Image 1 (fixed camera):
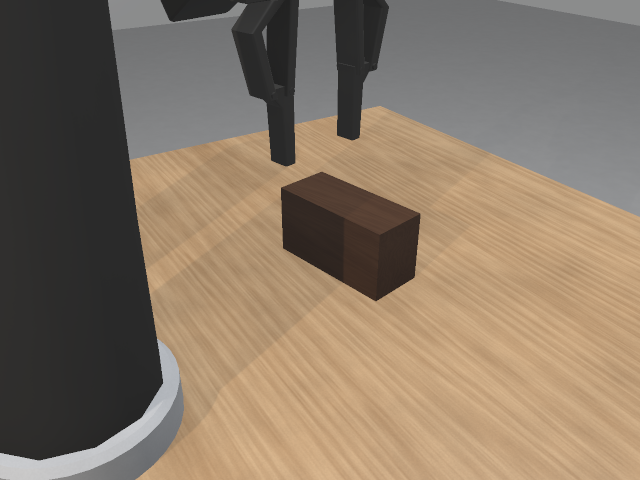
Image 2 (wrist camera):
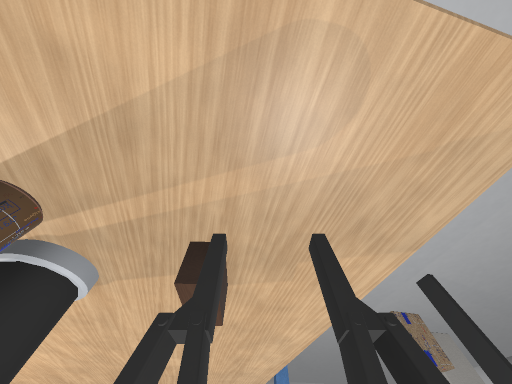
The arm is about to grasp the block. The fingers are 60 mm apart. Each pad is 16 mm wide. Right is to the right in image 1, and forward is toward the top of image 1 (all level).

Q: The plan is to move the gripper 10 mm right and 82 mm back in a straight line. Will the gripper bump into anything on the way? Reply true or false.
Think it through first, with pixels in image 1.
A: Path of the gripper's tip: (317, 148) to (332, 197)
Height above the table: 36 mm to 36 mm
After 45 mm, a finger hits the block at (291, 183).
Answer: true
